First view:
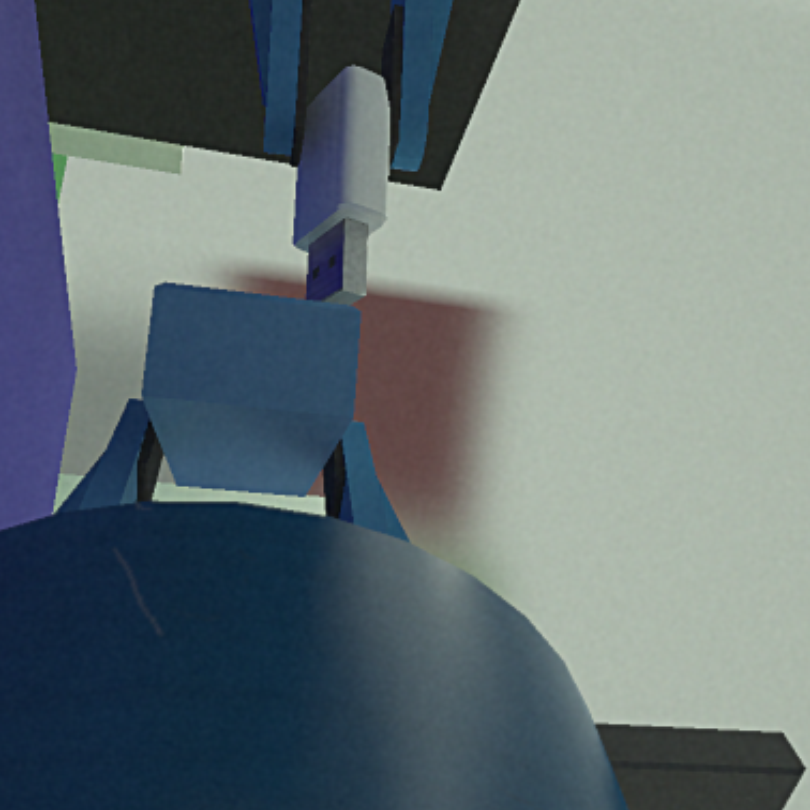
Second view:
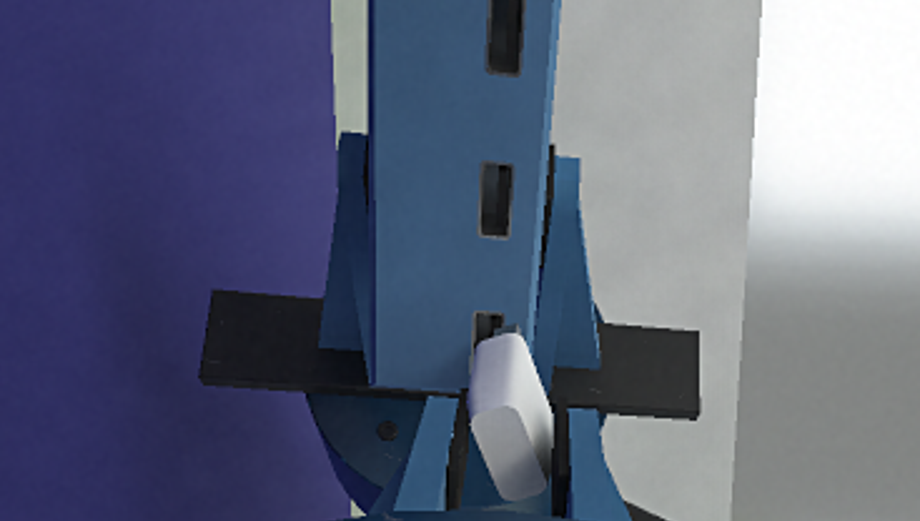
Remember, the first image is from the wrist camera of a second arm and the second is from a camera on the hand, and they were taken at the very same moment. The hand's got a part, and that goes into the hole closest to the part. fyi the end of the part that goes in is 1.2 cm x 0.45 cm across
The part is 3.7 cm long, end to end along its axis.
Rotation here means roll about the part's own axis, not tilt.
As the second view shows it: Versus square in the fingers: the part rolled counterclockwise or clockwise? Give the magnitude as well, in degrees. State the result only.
Counterclockwise, 23.5°

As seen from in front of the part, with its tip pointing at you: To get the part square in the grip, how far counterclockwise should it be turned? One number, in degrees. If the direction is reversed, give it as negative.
23.5

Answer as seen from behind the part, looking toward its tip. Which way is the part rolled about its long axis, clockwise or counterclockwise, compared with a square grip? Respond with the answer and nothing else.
Counterclockwise

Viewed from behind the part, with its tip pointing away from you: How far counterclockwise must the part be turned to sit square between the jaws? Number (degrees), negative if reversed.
-23.5
